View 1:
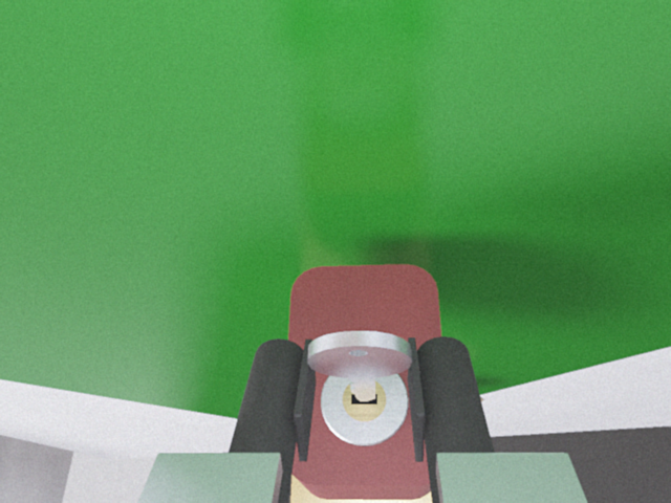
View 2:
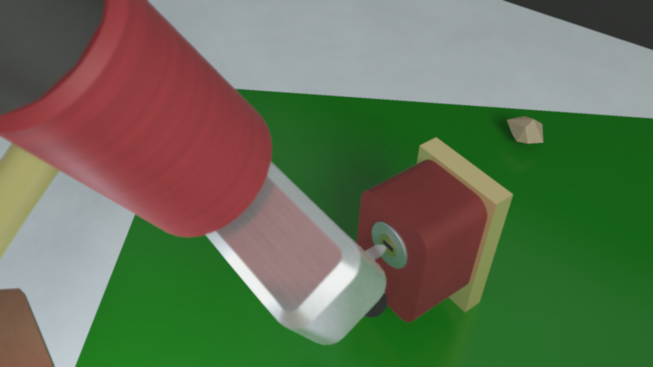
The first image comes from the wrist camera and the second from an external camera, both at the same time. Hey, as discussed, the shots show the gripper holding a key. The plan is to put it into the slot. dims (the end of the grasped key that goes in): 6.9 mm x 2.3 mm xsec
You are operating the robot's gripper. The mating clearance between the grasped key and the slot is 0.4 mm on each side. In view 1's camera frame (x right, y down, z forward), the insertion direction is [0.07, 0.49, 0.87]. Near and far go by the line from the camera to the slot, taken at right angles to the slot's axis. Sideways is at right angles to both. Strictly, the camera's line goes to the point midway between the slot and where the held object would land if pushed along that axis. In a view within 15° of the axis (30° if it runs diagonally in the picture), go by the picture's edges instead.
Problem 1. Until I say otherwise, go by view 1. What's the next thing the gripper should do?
It's lined up and straight, so push it straight in.
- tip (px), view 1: (363, 397)
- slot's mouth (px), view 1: (364, 399)
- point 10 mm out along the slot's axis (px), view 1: (363, 390)
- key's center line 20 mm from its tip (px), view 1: (361, 376)
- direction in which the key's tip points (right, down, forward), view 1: [0.07, 0.49, 0.87]
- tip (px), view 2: (384, 247)
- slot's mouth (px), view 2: (388, 245)
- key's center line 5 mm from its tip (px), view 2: (377, 252)
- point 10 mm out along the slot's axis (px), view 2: (372, 254)
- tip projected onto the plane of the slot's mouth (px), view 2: (388, 246)
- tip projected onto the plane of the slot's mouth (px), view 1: (363, 399)
